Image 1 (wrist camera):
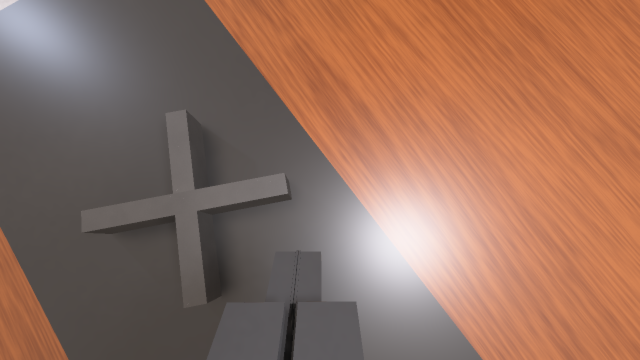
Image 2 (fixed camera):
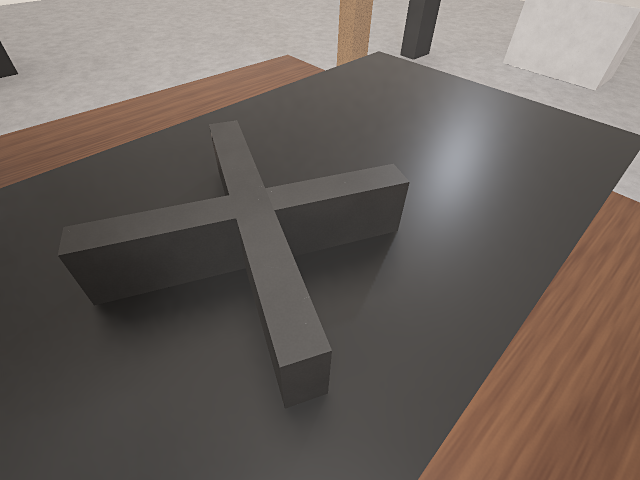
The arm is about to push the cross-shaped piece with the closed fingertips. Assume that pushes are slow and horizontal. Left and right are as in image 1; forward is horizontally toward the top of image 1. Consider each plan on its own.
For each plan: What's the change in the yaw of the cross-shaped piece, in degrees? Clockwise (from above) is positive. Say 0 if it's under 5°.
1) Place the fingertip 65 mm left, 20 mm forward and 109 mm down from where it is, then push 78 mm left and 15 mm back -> 42
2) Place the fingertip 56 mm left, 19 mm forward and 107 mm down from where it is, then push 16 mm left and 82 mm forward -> -43
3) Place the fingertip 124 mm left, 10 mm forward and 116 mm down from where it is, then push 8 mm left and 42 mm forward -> 21
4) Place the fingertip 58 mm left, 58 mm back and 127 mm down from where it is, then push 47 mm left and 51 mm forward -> 18
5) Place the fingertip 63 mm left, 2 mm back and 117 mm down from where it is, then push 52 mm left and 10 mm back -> 29
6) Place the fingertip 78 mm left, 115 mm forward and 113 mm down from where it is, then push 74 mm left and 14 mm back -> -37
